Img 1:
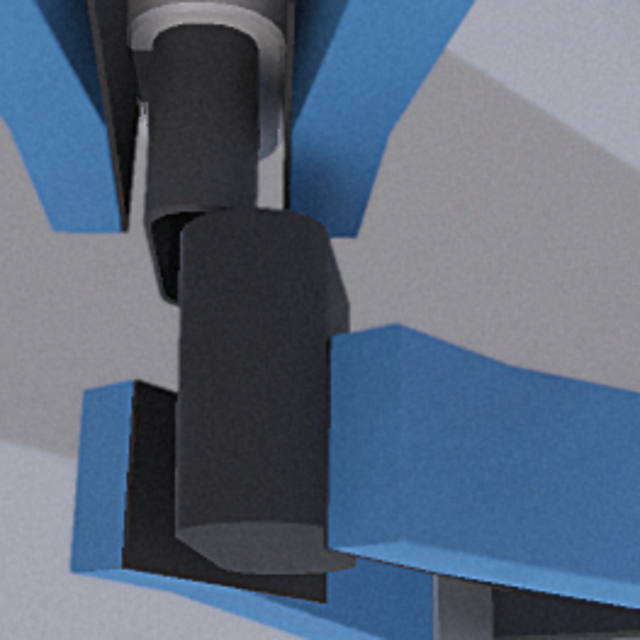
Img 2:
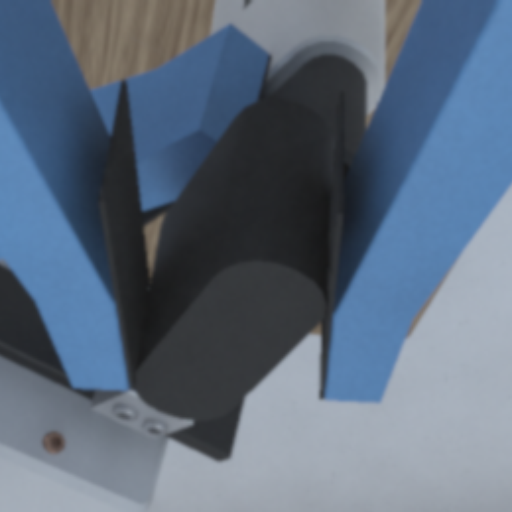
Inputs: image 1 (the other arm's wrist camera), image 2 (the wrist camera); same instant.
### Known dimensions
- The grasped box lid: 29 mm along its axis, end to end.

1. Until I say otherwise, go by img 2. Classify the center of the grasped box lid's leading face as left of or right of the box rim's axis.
left
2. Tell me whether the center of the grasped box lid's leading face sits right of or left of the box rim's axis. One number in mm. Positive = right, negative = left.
-5.4
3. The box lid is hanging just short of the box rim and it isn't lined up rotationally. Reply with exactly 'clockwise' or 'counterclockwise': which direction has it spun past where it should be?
counterclockwise
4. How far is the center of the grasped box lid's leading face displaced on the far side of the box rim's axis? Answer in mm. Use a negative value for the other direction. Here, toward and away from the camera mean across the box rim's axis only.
-4.5
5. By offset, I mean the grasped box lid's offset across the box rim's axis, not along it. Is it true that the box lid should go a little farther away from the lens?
Yes
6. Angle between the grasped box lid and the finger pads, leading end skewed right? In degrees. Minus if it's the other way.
1.4
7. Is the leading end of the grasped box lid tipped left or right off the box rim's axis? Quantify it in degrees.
right, 1.0°
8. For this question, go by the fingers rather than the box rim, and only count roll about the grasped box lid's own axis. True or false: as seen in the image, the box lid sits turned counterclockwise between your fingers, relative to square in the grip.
False
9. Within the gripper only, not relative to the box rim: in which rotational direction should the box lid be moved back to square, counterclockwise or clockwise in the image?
Counterclockwise
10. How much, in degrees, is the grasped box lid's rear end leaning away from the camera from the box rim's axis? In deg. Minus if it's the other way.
-0.9
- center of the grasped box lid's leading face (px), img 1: [271, 271]
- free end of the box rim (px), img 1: [203, 263]
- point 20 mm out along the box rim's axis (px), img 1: [196, 453]
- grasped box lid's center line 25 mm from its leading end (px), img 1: [272, 511]
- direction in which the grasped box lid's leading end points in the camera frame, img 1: [-0.01, -0.95, 0.30]
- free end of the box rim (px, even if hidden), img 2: [280, 214]
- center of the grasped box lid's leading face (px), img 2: [243, 189]
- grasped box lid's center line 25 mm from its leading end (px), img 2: [227, 325]
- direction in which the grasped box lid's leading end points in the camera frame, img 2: [0.05, -0.84, 0.55]
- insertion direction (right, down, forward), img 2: [0.04, -0.85, 0.53]
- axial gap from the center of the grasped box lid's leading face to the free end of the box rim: 0.6 mm
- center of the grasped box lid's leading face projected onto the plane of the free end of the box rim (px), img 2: [243, 186]
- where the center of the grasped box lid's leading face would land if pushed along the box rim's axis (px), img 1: [271, 266]
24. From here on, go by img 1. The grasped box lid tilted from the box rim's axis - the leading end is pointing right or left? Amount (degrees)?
left, 1.4°
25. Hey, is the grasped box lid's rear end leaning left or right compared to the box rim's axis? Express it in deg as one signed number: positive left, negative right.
-1.4
